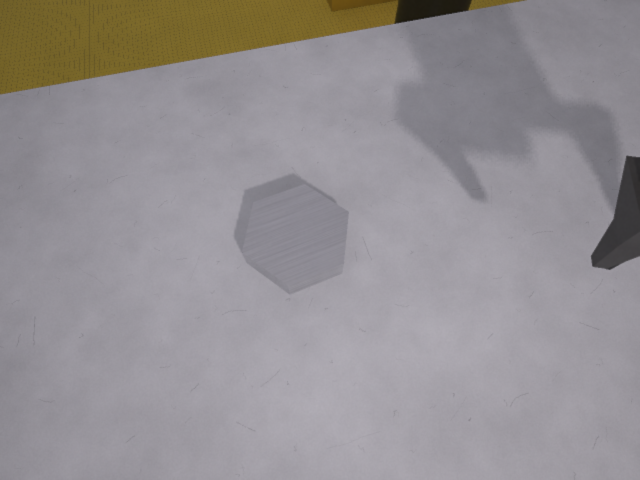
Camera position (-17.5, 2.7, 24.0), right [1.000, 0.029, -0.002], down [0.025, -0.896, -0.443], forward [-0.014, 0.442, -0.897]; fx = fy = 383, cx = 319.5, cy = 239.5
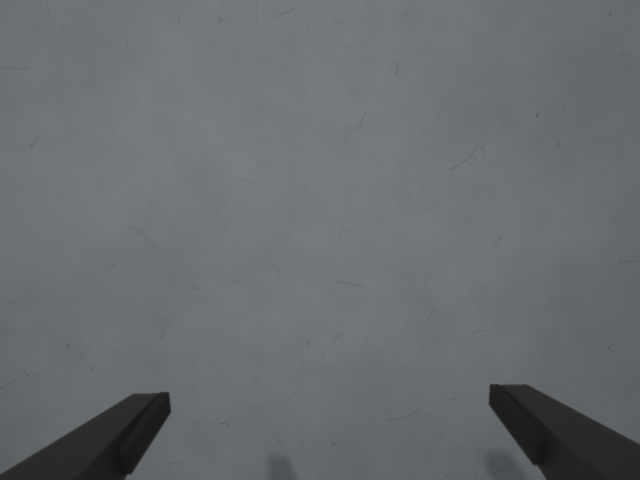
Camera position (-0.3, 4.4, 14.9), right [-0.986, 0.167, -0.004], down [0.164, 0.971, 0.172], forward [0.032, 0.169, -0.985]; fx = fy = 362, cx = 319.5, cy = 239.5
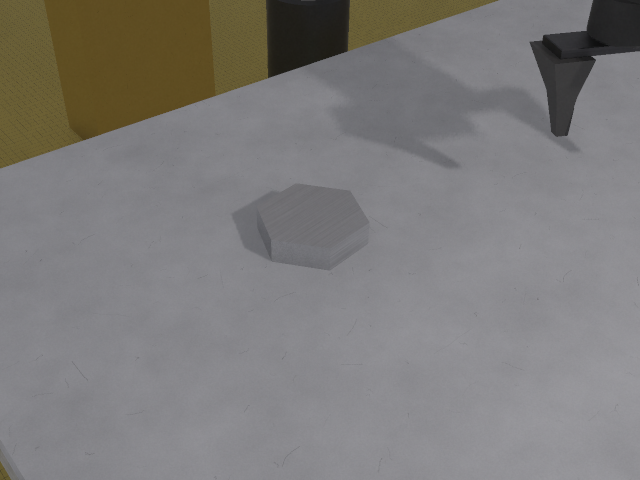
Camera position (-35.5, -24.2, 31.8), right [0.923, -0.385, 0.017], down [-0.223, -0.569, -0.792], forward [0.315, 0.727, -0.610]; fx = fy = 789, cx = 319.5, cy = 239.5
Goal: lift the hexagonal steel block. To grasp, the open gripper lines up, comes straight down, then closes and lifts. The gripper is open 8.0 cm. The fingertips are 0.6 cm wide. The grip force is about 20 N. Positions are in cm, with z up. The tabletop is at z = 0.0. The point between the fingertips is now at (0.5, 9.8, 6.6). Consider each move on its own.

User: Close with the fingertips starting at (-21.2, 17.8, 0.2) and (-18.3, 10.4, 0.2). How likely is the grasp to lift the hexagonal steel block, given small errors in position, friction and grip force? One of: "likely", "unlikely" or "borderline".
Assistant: likely

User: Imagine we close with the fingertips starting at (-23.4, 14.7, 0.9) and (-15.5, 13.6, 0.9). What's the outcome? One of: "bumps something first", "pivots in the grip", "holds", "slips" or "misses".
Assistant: holds

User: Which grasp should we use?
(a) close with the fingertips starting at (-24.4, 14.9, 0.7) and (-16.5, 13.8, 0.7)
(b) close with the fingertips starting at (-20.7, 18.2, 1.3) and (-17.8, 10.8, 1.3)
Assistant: (b)

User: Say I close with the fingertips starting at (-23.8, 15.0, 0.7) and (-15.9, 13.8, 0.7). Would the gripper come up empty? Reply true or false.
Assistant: false

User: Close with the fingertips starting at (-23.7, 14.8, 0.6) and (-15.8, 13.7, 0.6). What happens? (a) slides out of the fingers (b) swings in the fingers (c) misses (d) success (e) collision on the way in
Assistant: d

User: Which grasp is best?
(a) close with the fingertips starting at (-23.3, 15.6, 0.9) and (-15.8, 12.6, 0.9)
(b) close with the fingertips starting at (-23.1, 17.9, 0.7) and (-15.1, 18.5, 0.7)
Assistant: (a)
